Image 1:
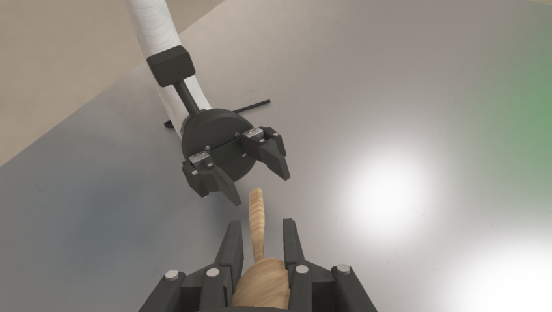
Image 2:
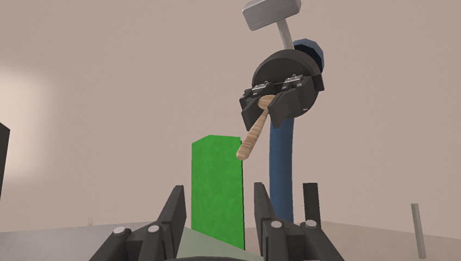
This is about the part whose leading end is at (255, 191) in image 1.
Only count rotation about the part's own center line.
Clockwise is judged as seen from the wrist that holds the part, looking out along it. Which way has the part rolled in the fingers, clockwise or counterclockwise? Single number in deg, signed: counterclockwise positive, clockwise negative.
27

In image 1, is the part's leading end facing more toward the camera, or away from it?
Away
